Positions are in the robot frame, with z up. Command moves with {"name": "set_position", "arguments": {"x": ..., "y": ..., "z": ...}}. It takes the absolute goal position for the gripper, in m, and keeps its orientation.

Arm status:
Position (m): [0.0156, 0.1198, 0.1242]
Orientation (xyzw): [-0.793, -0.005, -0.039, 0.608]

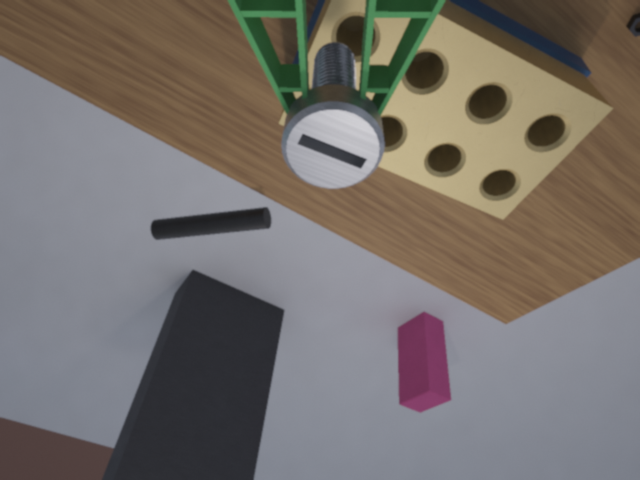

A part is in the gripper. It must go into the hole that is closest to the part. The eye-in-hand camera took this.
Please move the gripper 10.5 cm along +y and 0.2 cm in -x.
{"name": "set_position", "arguments": {"x": 0.0136, "y": 0.2248, "z": 0.1242}}
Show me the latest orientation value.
[-0.793, -0.005, -0.039, 0.608]
